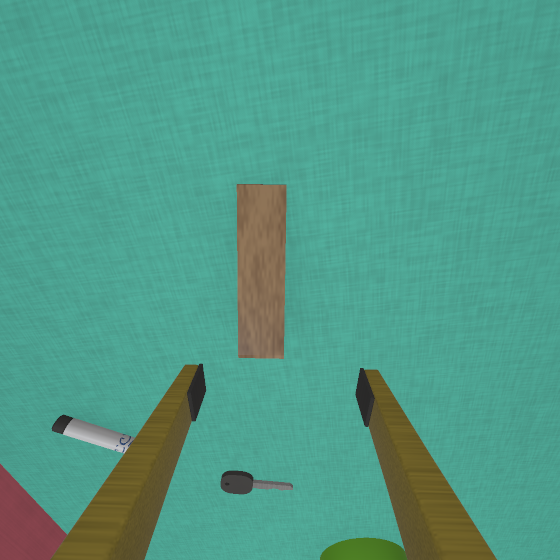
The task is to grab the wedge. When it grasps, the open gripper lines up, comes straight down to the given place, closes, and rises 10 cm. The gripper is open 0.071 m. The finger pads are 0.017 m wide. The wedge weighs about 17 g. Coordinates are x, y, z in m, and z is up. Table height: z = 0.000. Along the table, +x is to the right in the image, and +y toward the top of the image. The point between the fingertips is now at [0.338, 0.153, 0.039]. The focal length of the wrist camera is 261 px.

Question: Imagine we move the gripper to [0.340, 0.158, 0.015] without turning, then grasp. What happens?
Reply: It's held firmly, and lifts cleanly.
